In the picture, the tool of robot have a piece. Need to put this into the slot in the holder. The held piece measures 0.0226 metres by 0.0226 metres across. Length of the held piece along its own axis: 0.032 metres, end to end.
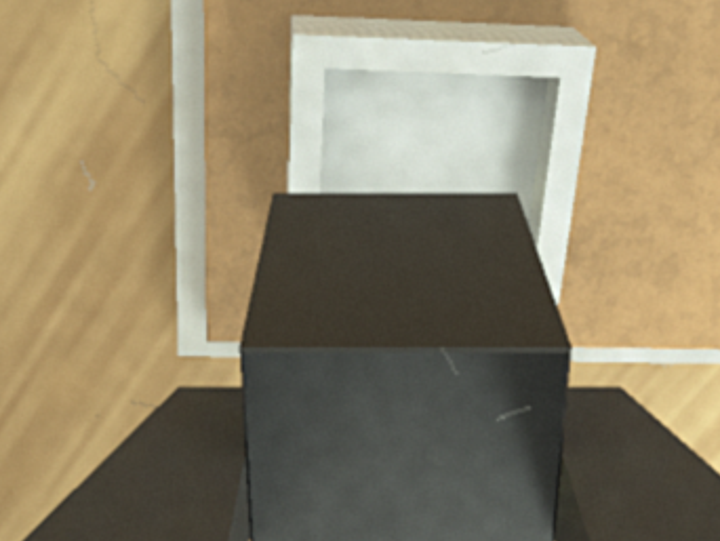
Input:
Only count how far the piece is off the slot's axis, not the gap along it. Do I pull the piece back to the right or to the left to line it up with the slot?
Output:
right

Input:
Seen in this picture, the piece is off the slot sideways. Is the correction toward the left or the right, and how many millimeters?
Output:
Toward the right, 7.7 mm

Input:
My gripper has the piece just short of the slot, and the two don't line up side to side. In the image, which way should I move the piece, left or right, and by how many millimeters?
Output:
Right, 7.7 mm

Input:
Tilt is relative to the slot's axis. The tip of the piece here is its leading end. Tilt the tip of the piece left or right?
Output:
Left

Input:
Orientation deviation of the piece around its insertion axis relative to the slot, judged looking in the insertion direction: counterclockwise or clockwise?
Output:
counterclockwise

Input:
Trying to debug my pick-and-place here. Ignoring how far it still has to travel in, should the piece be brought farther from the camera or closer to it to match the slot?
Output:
Closer
